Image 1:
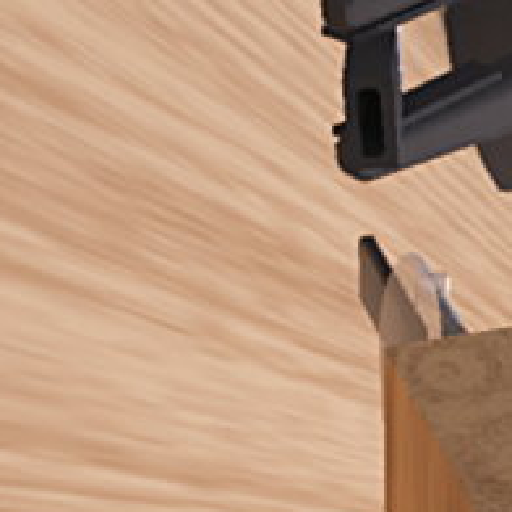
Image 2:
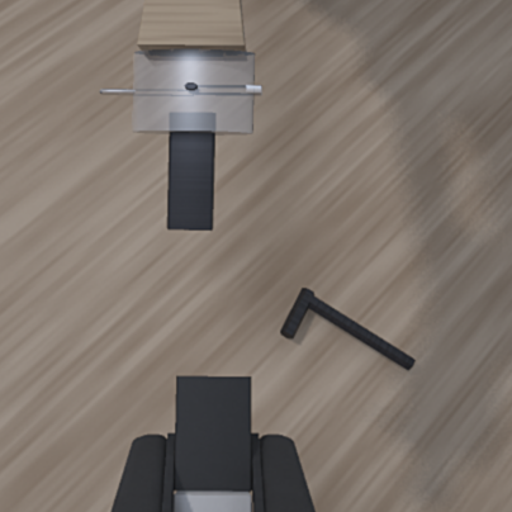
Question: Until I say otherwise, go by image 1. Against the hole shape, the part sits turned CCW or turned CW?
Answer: CW

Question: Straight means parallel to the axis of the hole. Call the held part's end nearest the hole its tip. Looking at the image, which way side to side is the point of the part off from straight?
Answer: Left

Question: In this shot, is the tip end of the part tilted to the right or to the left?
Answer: It's tilted to the left.

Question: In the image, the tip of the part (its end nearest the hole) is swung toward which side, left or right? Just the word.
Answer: left

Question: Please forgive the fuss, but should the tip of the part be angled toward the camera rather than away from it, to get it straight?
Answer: Yes

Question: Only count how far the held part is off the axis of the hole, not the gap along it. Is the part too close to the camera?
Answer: No.

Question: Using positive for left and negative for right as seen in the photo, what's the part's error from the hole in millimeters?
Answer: -0.7 mm

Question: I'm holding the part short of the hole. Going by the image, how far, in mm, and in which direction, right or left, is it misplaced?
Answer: 0.7 mm, right
